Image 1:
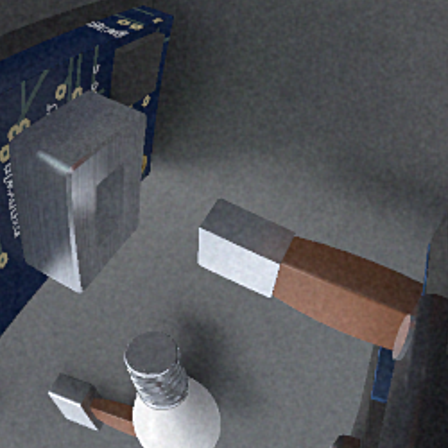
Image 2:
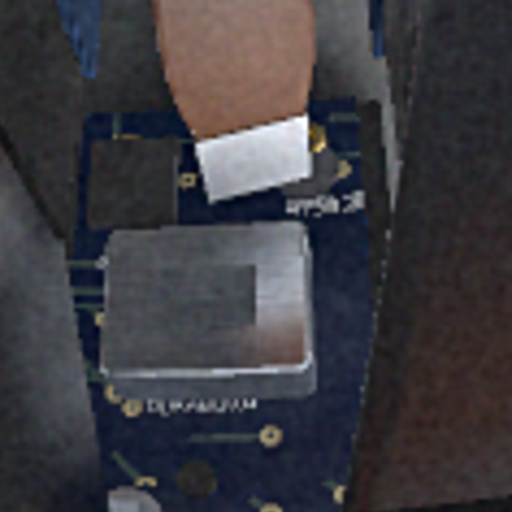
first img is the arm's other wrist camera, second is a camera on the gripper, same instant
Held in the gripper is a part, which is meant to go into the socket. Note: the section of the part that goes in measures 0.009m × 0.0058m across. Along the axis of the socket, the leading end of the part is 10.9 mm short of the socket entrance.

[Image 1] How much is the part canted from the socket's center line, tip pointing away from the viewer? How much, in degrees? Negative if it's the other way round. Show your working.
If it were straight, the part would be seen about 75° from end-on
It's seen about 76° from end-on
Its tail end leans 76 - 75 = 1° away from the viewer, so its tip points toward the viewer
Answer: -1
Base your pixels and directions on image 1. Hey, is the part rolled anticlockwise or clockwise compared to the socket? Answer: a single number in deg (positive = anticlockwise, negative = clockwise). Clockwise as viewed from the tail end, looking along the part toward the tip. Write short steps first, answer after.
Across its tip, its midline runs from (198, 245) to (216, 217)
Matched to the socket, that would run from (198, 243) to (215, 220)
So it's rolled about 13° anticlockwise
Answer: 13
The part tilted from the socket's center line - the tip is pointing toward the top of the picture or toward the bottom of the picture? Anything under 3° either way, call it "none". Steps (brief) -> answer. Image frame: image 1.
Tip at (207, 231)
20 mm back along its center line: (336, 289)
If it were straight, that would be at (338, 285)
The difference has a component of 4.8 px toward the bottom of the picture
At about 7.17 px/mm, that's 4.8 / 7.17 = 0.7 mm
Its tail end leans asin(0.7 / 20) = 2° that way, so its tip points toward the top of the picture
Answer: none
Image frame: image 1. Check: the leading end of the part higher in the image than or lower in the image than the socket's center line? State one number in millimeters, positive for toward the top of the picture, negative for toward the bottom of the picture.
2.1
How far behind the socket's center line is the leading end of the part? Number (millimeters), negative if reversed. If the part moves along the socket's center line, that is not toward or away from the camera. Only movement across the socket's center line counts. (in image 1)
10.1
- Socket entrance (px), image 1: (110, 204)
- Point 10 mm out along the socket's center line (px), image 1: (176, 235)
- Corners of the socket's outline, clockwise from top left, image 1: (95, 186), (124, 161), (123, 220), (97, 247)
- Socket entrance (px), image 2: (204, 296)
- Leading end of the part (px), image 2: (252, 163)
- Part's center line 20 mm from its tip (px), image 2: (234, 47)
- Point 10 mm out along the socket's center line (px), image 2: (189, 258)
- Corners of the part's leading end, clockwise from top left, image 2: (198, 149), (291, 126), (307, 176), (212, 201)
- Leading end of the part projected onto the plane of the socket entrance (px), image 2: (263, 212)
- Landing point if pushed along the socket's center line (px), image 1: (143, 203)
